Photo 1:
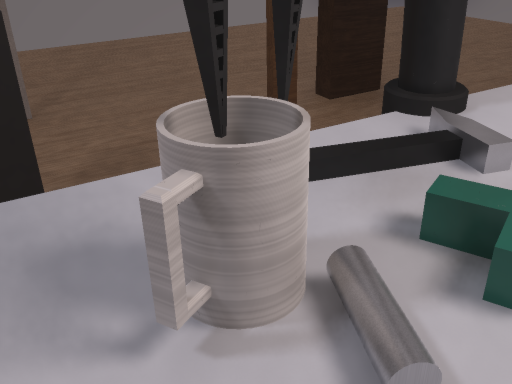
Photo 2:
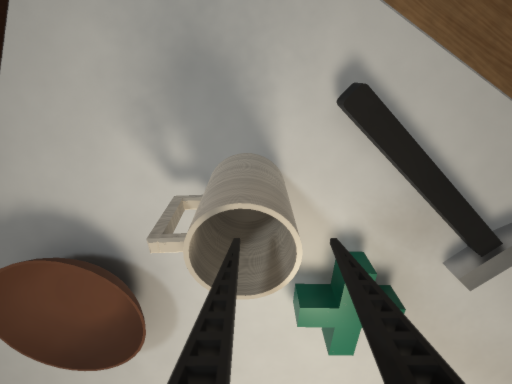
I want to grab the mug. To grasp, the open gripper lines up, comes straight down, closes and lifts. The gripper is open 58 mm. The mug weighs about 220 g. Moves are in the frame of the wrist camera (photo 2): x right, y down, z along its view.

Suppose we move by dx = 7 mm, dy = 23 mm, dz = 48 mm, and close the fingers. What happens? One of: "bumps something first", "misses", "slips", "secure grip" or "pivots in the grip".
bumps something first

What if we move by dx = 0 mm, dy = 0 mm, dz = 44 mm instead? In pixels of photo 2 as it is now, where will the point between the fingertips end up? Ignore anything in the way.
[279, 230]

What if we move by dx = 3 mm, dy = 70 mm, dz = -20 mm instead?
[294, 371]

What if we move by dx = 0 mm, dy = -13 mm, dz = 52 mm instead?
[278, 213]

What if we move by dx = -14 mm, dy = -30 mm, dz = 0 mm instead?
[263, 193]

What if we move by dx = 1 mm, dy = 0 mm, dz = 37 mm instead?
[281, 231]

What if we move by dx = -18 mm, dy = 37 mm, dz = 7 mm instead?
[257, 293]

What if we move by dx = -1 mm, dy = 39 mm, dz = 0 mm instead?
[283, 301]

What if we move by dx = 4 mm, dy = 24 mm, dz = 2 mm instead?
[291, 276]
